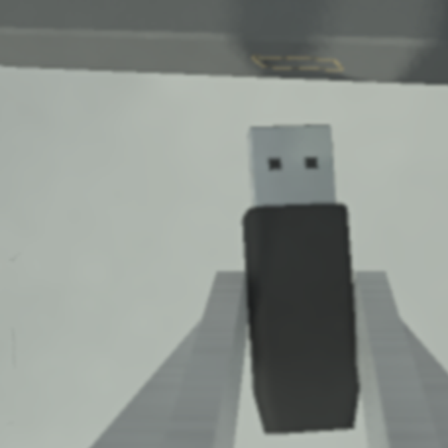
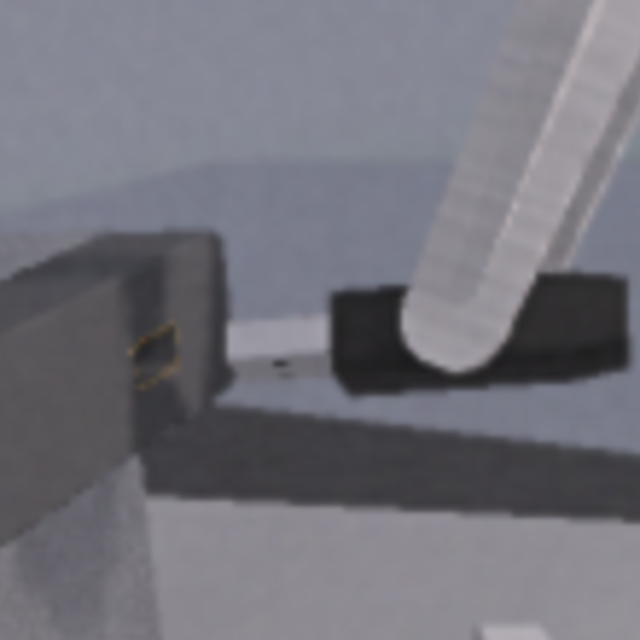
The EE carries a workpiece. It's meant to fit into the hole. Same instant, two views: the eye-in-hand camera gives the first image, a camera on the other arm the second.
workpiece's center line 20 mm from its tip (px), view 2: (409, 340)
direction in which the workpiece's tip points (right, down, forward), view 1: [-0.06, -0.99, 0.09]
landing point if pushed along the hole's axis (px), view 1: (297, 63)
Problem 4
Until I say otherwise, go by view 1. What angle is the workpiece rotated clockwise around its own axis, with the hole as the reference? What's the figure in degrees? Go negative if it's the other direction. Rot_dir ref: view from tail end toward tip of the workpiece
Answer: 26
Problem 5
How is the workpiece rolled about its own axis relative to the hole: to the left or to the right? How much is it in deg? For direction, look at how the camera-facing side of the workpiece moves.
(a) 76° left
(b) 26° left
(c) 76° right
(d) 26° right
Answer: d
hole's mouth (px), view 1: (297, 63)
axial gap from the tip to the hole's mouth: 0.010 m
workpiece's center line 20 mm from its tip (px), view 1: (297, 264)
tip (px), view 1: (288, 128)
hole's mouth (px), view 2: (155, 356)
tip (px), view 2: (233, 353)
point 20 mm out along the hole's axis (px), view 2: (318, 351)
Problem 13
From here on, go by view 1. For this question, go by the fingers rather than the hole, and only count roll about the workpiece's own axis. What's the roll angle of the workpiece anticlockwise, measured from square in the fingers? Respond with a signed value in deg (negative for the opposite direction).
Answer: -8
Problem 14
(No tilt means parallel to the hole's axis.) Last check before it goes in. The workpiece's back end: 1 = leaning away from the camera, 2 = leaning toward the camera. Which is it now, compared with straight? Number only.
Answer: 2
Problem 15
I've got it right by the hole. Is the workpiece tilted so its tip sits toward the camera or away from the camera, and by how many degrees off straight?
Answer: Tip away from the camera, 4°
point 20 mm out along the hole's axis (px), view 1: (279, 198)
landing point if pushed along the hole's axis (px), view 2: (155, 355)
